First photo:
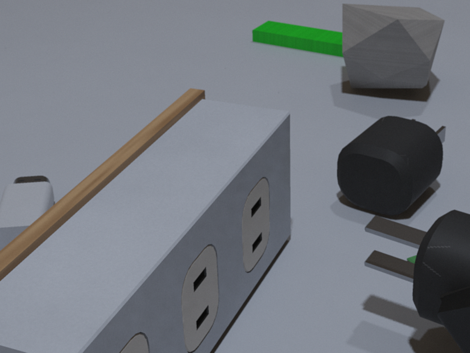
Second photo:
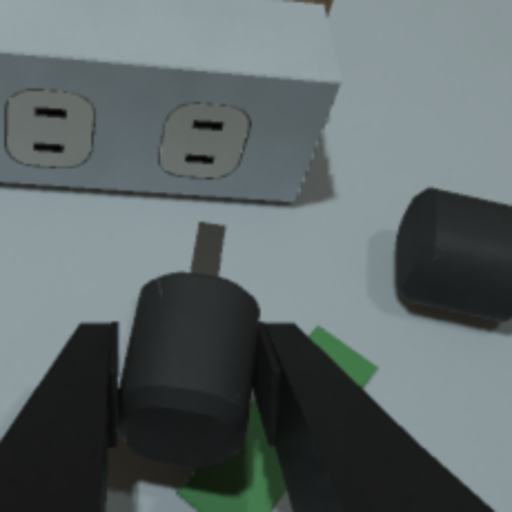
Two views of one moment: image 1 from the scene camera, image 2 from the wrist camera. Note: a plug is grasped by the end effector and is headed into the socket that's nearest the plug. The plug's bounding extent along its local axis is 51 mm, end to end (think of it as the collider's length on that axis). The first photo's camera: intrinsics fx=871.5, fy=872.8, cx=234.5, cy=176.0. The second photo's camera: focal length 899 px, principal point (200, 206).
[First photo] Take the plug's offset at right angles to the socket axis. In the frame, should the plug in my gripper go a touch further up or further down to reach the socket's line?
down

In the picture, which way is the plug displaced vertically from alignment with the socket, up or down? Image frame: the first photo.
Up

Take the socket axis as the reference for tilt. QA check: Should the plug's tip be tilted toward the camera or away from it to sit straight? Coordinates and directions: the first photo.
The tip should be tilted 8° toward the camera.

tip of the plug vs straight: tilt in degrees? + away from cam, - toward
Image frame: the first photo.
+8°

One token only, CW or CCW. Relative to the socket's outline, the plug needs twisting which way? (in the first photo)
CW

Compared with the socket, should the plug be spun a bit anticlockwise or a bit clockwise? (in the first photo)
clockwise

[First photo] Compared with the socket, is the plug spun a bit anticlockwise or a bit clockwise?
anticlockwise

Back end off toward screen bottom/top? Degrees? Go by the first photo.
Toward screen bottom, 7°

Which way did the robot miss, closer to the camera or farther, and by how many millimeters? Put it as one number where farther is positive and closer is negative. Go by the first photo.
-2.6 mm

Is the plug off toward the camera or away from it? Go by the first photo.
toward

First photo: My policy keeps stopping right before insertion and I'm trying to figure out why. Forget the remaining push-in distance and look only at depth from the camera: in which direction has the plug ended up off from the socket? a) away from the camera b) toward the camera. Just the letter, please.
b
